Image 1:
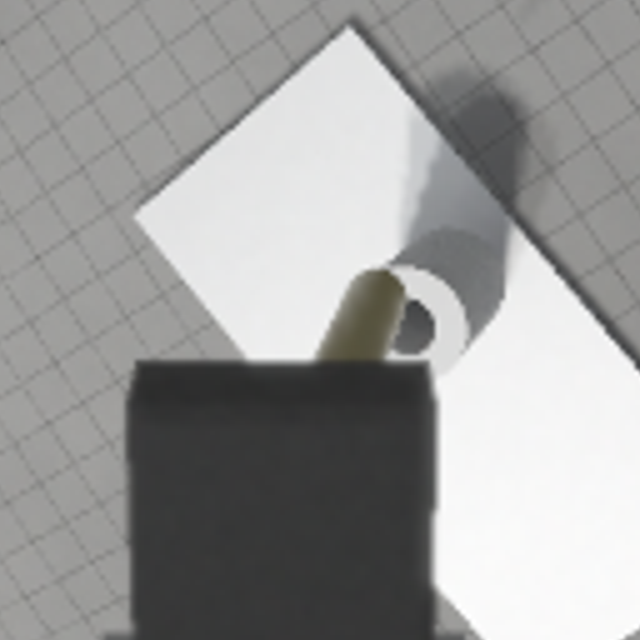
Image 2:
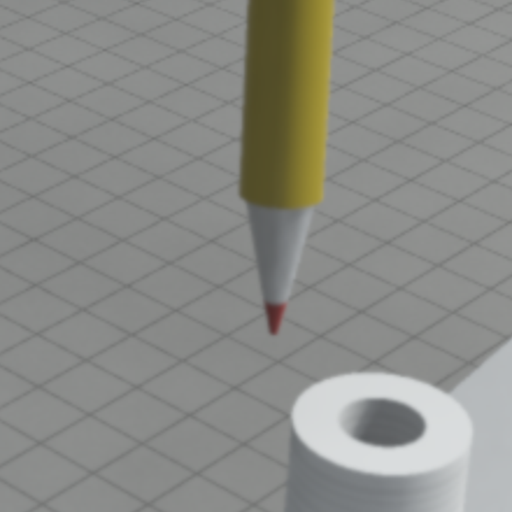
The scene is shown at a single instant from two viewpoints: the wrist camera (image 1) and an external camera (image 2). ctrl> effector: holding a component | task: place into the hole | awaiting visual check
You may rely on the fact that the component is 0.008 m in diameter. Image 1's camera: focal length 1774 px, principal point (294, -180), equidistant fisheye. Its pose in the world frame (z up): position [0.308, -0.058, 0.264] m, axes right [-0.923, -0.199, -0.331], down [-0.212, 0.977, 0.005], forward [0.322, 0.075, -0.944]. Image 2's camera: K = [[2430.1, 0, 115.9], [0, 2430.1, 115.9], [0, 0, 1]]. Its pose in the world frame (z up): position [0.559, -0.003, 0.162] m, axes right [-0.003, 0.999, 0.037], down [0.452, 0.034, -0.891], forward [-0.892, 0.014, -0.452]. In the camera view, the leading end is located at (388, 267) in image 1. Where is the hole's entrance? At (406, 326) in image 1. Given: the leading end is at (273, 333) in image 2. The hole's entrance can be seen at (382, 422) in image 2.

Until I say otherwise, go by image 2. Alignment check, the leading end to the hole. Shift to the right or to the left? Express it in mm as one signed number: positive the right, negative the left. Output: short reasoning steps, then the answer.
Leading end at (273, 333), hole at (382, 422)
Gap along the axis ≈ 11.1 mm
Pushed straight in, it lands at (266, 429)
Its miss has a component of 114.8 px to the left
Scale that way ≈ 10.17 px/mm
Offset = 114.8 / 10.17 = 11.3 mm
=> +11.3
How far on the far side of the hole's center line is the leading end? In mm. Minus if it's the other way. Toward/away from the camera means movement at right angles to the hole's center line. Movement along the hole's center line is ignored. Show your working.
Image 2: leading end at (273, 333), hole at (382, 422)
Image 1: leading end at (388, 267), hole at (406, 326)
Let g be the gap along the axis, d the offset away from image 2's camera, and s the offset to the right in image 2
s ≈ -11.3 mm
In image 2 it looks 7.3 mm out along the axis: 0.83 g + 0.55 d + 0.02 s = 7.3
In image 1 it looks -7.5 mm across the axis (right is positive): 0.92 d + 0.39 s = -7.5
Solving: g = 11.3 mm, d = -3.4 mm
=> -3.4
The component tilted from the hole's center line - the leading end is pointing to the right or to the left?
right
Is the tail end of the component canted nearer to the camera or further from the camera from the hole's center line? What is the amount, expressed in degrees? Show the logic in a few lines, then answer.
If it were straight, the component would be seen about 58° from end-on
It's seen about 68° from end-on
Its tail end leans 68 - 58 = 10° further from the camera, so its leading end points nearer to the camera
=> further, 10 degrees
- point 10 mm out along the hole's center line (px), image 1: (386, 346)
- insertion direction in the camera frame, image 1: [0.33, 0.00, 0.94]
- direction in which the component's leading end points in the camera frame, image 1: [0.17, -0.03, 0.99]
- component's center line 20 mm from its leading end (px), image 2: (283, 135)
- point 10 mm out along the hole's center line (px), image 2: (390, 336)
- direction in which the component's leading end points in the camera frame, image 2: [-0.03, 0.96, 0.29]
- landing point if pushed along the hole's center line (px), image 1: (411, 248)
